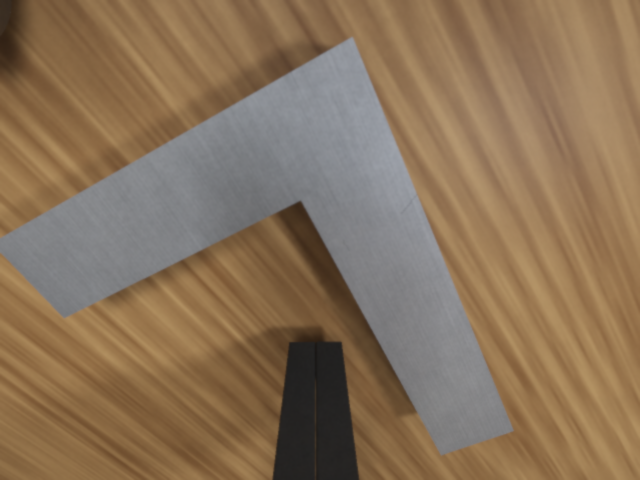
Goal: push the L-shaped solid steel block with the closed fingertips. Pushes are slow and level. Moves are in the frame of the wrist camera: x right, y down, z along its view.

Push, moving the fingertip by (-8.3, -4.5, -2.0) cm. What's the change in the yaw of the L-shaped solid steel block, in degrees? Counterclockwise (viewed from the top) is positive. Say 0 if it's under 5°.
-20
